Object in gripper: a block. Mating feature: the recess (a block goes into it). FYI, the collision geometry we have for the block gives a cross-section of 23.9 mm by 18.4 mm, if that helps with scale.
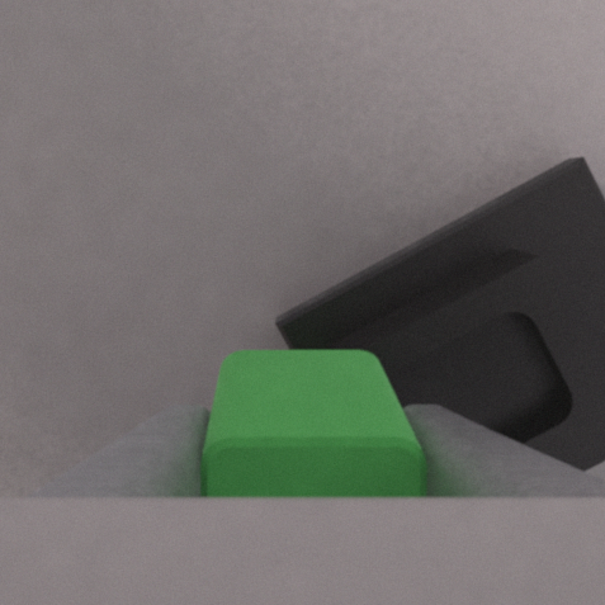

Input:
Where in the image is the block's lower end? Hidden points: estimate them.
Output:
[300, 409]

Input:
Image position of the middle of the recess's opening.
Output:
[480, 396]

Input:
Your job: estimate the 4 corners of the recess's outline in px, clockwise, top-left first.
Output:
[378, 379], [524, 302], [582, 413], [437, 487]

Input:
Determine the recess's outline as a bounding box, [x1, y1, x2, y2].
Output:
[378, 302, 582, 487]

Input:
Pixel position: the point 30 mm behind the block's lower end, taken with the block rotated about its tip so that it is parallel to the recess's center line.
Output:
[301, 459]

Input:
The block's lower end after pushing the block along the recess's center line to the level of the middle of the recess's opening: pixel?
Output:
[300, 398]

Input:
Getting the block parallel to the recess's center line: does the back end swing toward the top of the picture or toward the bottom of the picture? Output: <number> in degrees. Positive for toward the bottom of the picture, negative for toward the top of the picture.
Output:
-3.2

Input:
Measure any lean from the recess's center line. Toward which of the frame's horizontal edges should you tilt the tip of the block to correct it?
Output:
Toward the bottom edge

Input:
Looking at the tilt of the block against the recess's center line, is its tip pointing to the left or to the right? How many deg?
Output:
Left, 1.6 degrees

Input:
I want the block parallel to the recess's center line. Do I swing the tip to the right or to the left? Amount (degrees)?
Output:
Right, 1.6 degrees

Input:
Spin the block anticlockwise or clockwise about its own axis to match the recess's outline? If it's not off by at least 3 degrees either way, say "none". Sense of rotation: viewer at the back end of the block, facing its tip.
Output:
Anticlockwise

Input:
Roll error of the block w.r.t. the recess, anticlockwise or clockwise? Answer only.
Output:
Clockwise

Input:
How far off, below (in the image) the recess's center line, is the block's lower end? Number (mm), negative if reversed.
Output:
0.5
